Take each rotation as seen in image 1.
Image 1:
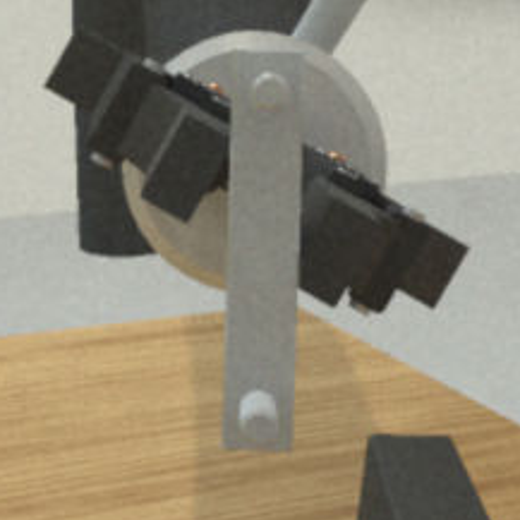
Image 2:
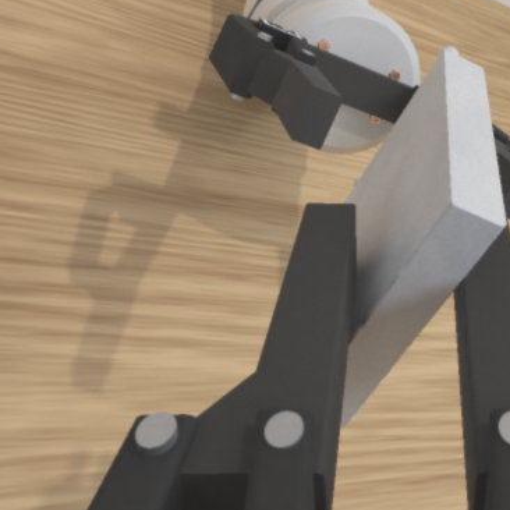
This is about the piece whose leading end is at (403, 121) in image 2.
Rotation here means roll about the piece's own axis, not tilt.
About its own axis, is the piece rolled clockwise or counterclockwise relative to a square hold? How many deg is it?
28° counterclockwise
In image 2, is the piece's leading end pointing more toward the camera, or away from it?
Away
